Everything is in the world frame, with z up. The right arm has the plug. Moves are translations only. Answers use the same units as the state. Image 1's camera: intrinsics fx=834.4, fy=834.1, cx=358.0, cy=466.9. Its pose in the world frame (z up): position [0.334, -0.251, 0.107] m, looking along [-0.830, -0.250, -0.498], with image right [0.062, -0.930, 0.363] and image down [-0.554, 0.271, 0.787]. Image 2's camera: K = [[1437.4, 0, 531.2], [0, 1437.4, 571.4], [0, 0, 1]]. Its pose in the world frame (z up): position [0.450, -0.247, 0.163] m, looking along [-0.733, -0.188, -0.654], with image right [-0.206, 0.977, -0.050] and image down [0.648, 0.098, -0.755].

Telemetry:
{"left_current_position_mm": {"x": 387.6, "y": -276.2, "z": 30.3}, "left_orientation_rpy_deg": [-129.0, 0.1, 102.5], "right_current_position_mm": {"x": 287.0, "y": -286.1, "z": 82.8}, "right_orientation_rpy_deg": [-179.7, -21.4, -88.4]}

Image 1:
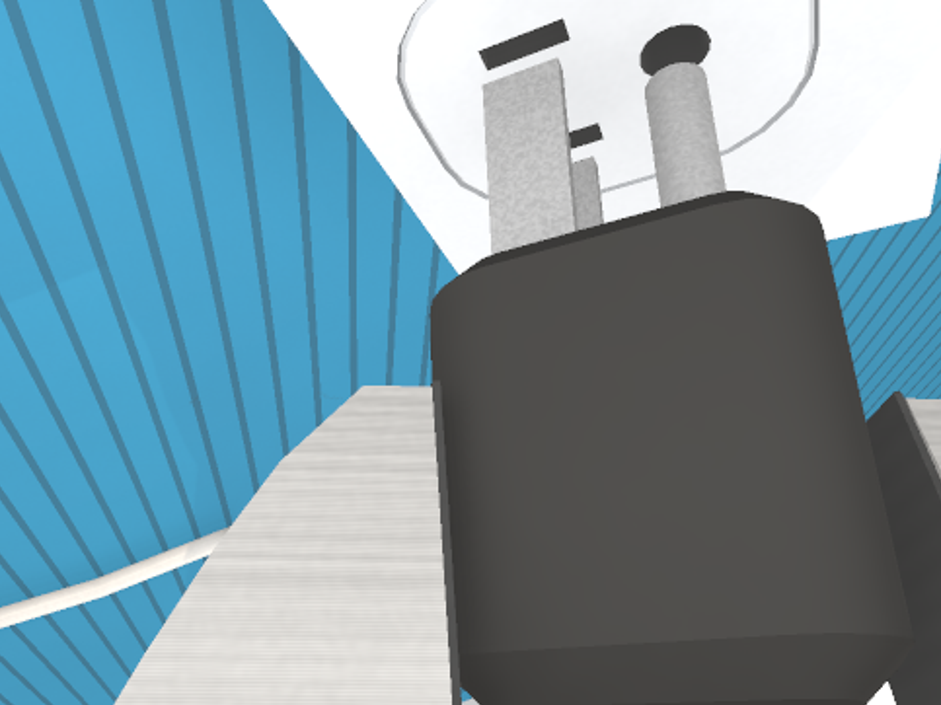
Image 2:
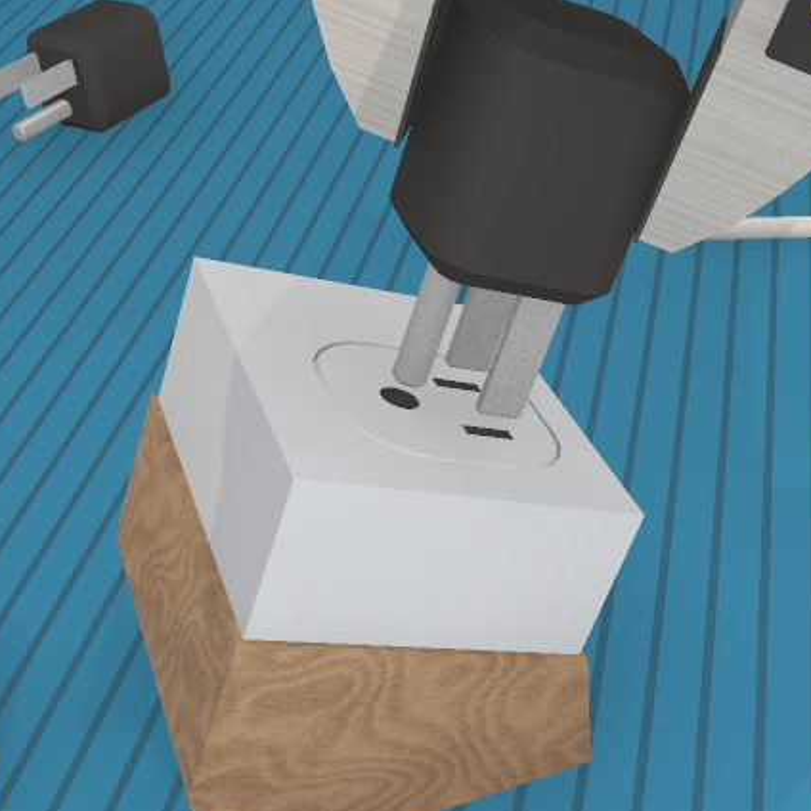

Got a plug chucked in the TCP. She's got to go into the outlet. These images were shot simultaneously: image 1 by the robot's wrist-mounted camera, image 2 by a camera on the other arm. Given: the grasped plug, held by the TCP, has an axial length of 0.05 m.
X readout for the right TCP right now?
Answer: 287.0 mm
